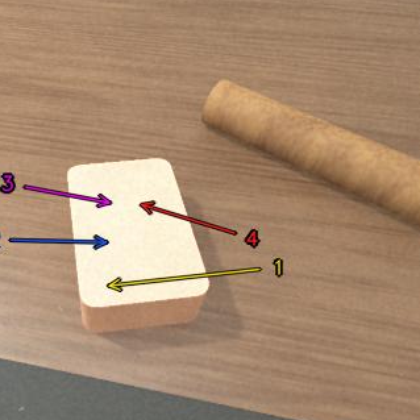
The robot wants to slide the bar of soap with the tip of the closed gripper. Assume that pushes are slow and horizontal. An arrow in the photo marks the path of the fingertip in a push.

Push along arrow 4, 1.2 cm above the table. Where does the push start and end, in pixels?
From [235, 233] to [141, 204]

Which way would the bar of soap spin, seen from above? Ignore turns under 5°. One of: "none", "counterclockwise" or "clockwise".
counterclockwise
